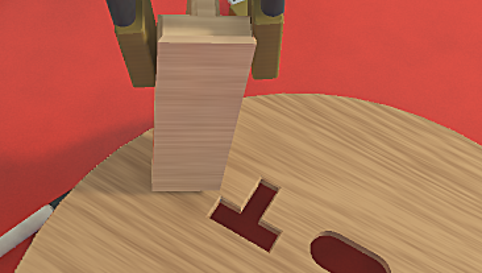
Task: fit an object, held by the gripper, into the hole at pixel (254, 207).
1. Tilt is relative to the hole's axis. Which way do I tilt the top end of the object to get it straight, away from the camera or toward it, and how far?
Away from the camera, 5.7 degrees
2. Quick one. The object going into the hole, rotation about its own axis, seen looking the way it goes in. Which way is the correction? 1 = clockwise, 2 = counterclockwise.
1
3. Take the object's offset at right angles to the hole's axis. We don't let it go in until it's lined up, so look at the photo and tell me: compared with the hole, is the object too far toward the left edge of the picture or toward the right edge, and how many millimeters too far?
Toward the left edge, 26.6 mm
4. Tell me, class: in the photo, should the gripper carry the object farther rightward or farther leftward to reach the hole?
It should carry it farther rightward.
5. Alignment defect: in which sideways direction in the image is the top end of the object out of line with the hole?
Right
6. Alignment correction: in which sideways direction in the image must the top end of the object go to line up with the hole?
Left
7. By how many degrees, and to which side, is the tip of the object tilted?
1.5° to the left
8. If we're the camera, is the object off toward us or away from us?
away from us
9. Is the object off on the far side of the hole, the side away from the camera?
Yes
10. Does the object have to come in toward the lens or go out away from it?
in
